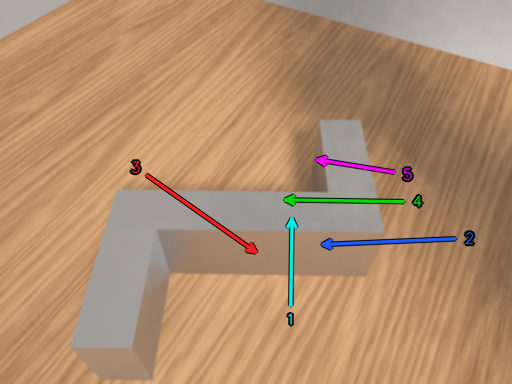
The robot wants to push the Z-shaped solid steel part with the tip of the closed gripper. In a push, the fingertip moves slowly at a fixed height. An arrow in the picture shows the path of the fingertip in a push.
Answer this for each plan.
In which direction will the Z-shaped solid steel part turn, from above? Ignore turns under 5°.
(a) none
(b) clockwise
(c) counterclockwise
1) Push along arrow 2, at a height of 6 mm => a
